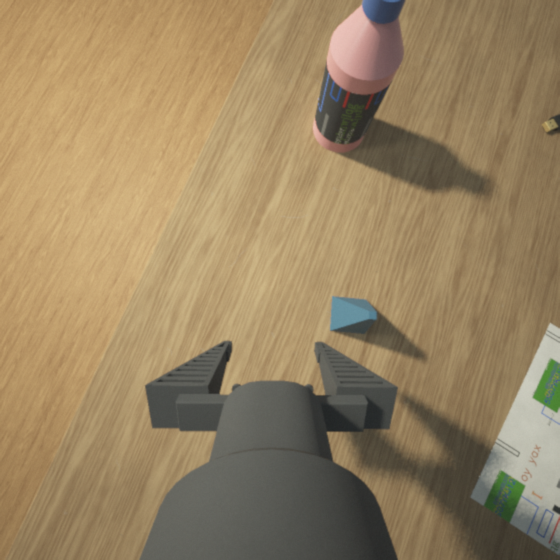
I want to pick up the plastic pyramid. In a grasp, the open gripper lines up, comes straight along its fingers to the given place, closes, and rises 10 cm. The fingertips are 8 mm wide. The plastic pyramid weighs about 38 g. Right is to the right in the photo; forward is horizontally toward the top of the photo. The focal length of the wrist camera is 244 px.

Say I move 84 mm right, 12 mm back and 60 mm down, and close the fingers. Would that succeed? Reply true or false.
false
